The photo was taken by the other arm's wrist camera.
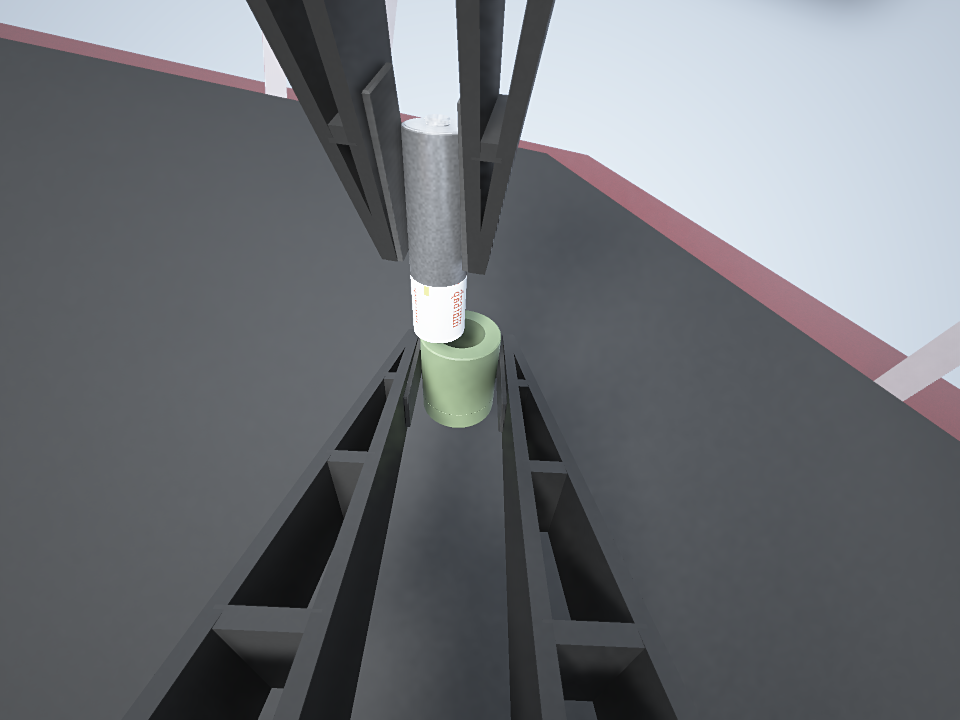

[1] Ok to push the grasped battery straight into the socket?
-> Not yet. Shift the grasped battery 6.5 mm right and 8.8 mm away from the camera. Then slide it straight in.

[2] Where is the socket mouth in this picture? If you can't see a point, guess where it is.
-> (460, 332)

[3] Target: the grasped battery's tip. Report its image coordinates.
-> (439, 328)

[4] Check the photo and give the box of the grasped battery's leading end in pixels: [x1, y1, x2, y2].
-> [414, 313, 464, 344]

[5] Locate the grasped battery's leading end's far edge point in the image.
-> (440, 313)

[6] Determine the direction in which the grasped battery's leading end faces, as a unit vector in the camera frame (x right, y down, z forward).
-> [-0.06, 0.73, 0.68]

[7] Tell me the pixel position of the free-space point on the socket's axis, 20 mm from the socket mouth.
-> (463, 276)

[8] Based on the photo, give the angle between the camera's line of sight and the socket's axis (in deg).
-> 52.1 degrees

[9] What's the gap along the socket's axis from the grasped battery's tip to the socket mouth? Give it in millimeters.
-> 8.2 mm

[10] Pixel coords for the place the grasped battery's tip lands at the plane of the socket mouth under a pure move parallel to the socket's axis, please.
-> (439, 350)

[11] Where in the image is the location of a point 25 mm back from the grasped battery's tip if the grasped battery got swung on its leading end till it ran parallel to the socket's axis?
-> (438, 245)

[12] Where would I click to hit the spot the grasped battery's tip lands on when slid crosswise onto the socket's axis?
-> (461, 311)
